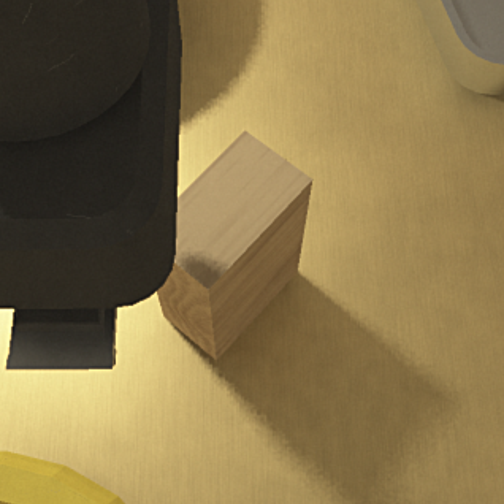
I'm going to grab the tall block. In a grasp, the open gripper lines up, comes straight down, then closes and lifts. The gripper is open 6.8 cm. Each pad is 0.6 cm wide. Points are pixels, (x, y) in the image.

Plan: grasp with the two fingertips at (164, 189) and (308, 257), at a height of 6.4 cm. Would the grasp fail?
No
